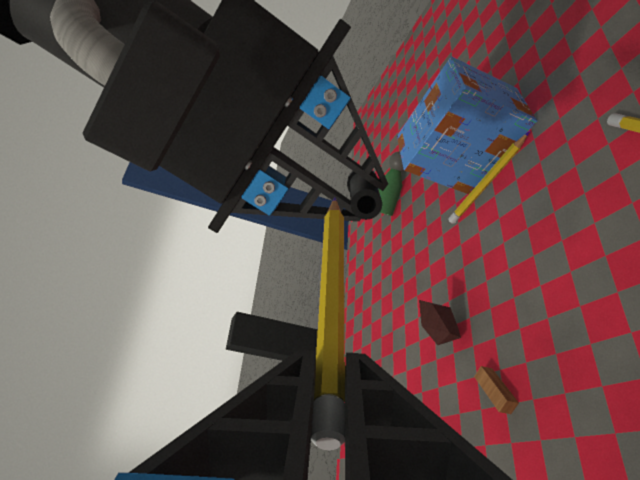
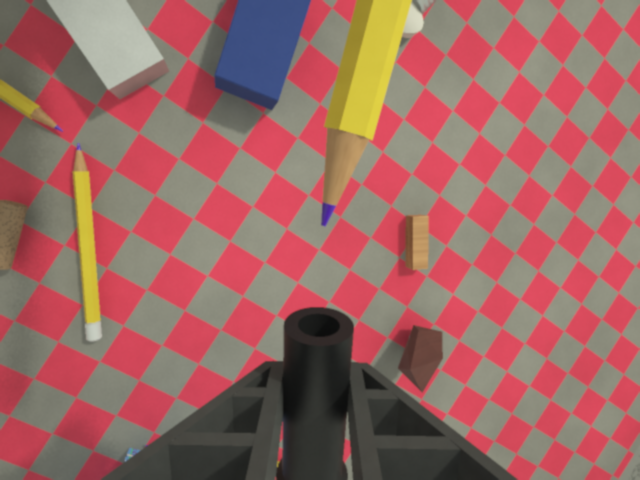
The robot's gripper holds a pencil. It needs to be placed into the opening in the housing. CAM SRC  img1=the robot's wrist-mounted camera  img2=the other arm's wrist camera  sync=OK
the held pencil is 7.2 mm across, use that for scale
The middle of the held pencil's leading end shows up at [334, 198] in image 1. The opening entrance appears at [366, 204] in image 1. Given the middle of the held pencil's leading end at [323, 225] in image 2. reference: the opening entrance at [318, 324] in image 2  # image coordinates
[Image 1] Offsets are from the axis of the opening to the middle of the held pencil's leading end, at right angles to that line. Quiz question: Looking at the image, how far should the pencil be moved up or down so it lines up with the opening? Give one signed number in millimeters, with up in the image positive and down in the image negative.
-10.6 mm
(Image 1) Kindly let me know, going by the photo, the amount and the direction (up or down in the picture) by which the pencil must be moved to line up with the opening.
Down, 10.6 mm
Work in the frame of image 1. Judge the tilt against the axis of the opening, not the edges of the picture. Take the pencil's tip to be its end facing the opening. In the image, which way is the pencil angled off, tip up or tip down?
Tip up
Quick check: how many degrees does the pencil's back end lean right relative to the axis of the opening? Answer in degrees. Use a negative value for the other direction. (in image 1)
1
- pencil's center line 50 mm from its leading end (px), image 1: [332, 282]
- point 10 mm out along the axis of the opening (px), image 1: [367, 210]
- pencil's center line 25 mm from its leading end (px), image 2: [370, 51]
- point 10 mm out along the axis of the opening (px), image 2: [320, 283]
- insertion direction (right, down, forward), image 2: [-0.04, 0.93, 0.36]
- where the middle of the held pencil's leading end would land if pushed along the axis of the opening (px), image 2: [316, 382]
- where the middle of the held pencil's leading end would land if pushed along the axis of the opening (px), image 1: [336, 182]
